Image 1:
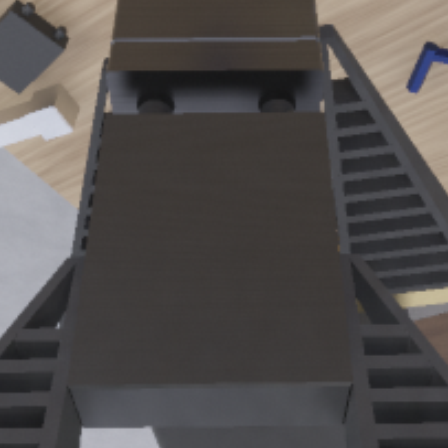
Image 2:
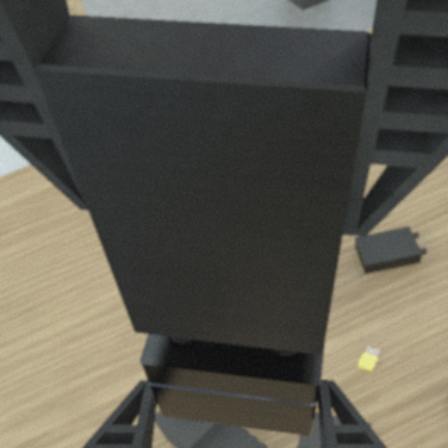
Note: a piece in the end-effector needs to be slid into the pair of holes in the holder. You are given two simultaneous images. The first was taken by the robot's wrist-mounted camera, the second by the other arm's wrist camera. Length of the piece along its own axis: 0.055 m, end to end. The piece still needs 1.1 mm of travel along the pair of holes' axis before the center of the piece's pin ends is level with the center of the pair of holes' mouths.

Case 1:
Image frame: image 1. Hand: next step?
It's lined up and straight, so slide it straight in.
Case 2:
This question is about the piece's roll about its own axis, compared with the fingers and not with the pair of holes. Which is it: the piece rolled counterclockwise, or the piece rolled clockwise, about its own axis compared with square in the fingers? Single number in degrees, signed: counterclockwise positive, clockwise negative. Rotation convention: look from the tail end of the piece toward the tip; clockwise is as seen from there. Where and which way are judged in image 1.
0
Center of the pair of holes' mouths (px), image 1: (216, 105)
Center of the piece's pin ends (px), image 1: (216, 109)
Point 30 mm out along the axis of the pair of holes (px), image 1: (214, 245)
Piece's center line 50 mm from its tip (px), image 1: (212, 375)
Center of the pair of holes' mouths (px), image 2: (234, 342)
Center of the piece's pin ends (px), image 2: (234, 339)
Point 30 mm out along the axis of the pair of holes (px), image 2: (223, 229)
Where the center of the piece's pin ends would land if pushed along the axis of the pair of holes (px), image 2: (234, 342)
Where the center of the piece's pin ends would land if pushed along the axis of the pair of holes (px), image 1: (216, 105)
